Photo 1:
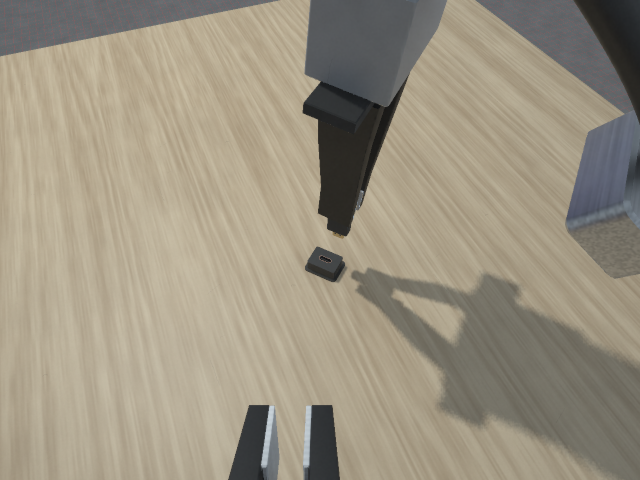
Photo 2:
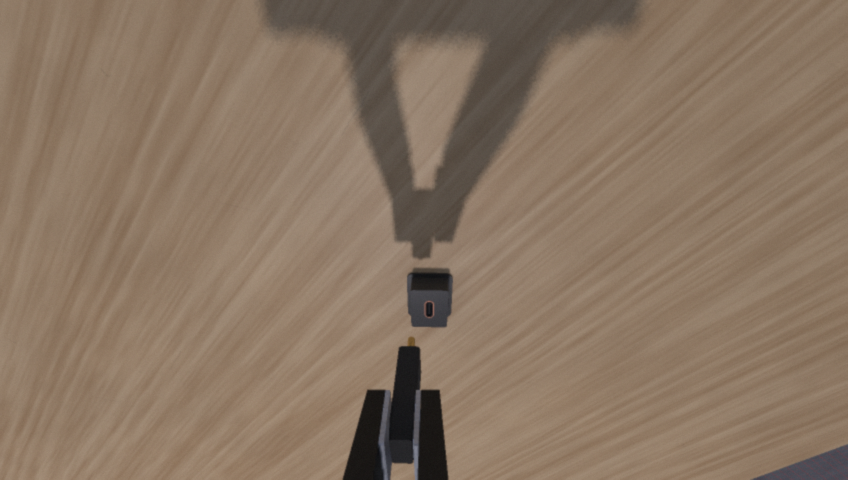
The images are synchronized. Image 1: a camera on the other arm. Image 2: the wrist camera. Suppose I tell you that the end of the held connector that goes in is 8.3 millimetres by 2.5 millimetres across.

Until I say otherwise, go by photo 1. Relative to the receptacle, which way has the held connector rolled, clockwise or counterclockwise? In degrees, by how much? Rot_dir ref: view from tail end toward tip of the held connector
Counterclockwise, 1.4°

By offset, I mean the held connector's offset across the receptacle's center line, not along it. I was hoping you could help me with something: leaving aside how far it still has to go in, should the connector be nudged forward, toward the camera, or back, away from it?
forward

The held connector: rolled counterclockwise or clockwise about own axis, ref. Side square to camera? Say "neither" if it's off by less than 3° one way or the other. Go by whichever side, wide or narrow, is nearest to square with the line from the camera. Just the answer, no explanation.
Clockwise
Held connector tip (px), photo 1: [338, 236]
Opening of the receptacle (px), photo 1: [325, 259]
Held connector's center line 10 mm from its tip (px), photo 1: [338, 226]
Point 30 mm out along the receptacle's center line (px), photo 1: [325, 233]
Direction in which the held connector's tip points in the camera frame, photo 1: [-0.02, 0.61, 0.79]
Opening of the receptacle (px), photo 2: [429, 309]
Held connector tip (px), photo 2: [411, 343]
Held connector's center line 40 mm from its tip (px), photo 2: [401, 451]
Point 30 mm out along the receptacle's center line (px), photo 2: [427, 368]
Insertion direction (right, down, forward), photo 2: [0.02, -0.57, 0.82]
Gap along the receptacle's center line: 24 mm
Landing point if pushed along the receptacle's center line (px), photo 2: [415, 297]
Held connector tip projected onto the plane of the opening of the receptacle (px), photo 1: [336, 256]

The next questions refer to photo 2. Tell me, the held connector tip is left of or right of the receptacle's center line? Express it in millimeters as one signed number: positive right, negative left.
-6
